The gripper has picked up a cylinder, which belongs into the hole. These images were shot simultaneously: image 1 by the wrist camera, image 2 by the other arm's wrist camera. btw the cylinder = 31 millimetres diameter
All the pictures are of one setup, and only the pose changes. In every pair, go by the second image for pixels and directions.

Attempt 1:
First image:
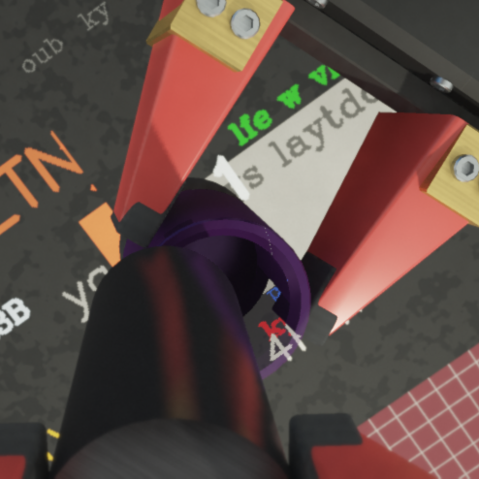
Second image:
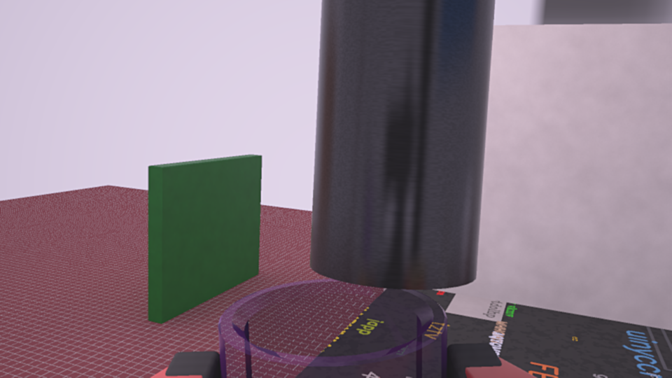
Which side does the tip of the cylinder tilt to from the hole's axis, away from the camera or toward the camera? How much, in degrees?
toward, 4°
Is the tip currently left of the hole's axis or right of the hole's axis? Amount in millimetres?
right, 11.0 mm
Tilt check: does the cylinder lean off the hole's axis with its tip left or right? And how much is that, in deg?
left, 4°
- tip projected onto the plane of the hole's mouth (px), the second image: [392, 297]
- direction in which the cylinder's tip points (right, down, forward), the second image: [-0.05, 1.00, 0.08]

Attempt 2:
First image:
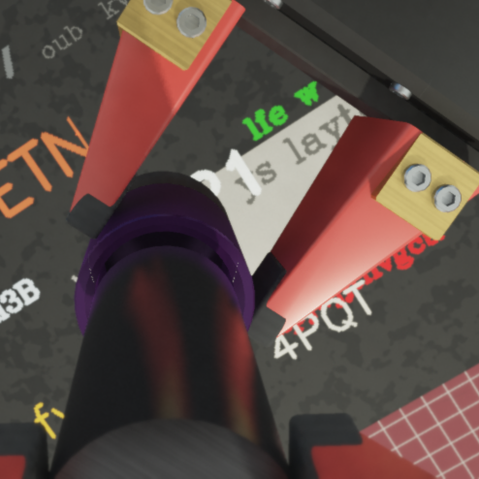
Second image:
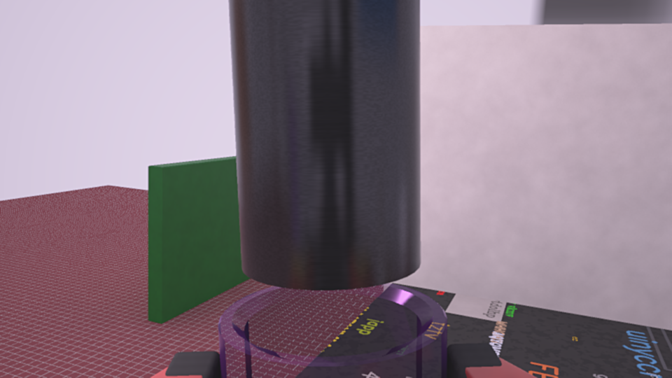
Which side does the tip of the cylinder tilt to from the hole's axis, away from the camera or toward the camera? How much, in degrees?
0°
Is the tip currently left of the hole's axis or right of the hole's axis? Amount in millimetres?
0.0 mm
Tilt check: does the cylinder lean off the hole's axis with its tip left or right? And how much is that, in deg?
0°
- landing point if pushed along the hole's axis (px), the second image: [332, 312]
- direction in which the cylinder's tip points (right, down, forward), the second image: [0.02, 0.99, 0.14]

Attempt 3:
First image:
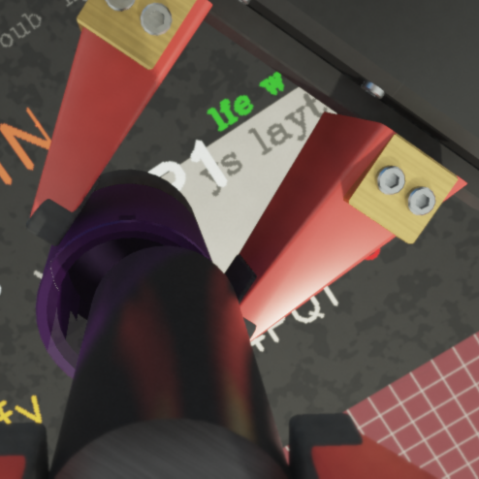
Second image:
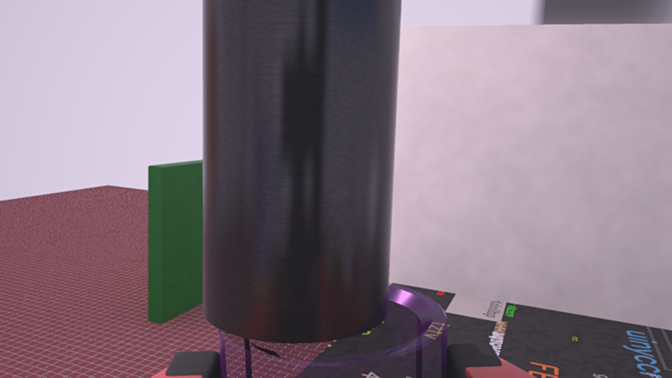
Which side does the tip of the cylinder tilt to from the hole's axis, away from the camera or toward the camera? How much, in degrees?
0°
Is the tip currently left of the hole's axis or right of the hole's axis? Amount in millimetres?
left, 6.3 mm
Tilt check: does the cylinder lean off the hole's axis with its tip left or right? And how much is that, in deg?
left, 3°
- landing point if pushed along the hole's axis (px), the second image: [297, 320]
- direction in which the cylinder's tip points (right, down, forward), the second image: [-0.03, 0.99, 0.13]

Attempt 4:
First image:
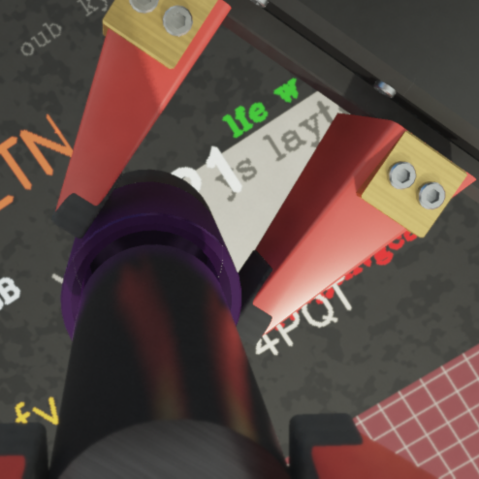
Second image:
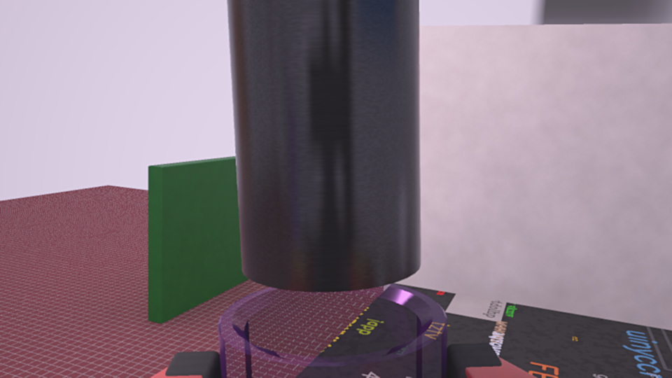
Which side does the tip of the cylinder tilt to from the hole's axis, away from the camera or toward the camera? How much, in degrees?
0°
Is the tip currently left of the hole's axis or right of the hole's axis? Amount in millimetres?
0.0 mm
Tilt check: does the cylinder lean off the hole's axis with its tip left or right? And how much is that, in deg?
0°
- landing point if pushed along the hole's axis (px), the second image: [332, 312]
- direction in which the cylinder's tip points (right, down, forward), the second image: [0.03, 0.99, 0.15]
